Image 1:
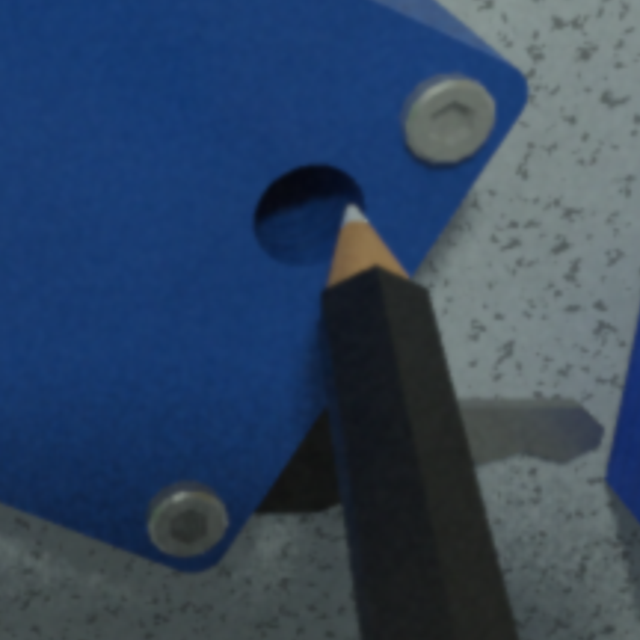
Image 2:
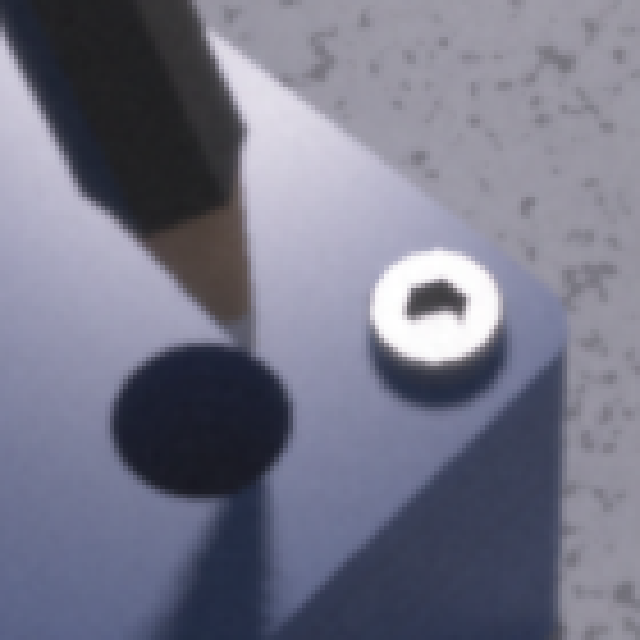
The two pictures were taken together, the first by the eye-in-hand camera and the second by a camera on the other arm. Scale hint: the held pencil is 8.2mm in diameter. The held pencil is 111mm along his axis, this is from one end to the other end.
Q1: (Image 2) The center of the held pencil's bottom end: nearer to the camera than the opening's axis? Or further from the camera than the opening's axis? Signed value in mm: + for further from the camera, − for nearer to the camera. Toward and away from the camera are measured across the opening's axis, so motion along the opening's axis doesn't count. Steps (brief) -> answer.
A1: Image 2: leading end at (249, 345), opening at (201, 420)
Image 1: leading end at (351, 210), opening at (309, 216)
Let g be the gap along the axis, d the offset away from image 2's camera, and s the offset to the right in image 2
s ≈ 2.6 mm
In image 2 it looks 3.4 mm out along the axis: 0.51 g + 0.86 d - 0.01 s = 3.4
In image 1 it looks 1.4 mm out along the axis: 0.47 g - 0.86 d + 0.22 s = 1.4
Solving: g = 4.3 mm, d = 1.4 mm
Answer: 1.4
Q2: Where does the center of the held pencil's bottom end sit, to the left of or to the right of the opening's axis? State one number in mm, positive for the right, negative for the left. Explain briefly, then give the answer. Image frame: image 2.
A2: Leading end at (249, 345), opening at (201, 420)
Gap along the axis ≈ 4.3 mm
Pushed straight in, it lands at (252, 390)
Its miss has a component of 52.8 px to the right
Scale that way ≈ 20.55 px/mm
Offset = 52.8 / 20.55 = 2.6 mm
Answer: 2.6
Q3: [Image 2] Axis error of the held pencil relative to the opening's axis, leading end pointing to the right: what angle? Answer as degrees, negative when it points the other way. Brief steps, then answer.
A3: Leading end at (249, 345)
20 mm back along its center line: (146, 123)
If it were straight, that would be at (233, 114)
The difference has a component of 87.2 px to the left
At about 22.34 px/mm, that's 87.2 / 22.34 = 3.9 mm
Its tail end leans asin(3.9 / 20) = 11° that way, so its leading end points to the right
Answer: 11
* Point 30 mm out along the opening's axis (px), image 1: (431, 394)
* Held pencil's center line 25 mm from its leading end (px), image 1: (384, 378)
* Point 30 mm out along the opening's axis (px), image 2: (171, 73)
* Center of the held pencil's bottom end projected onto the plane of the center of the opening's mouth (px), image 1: (335, 189)
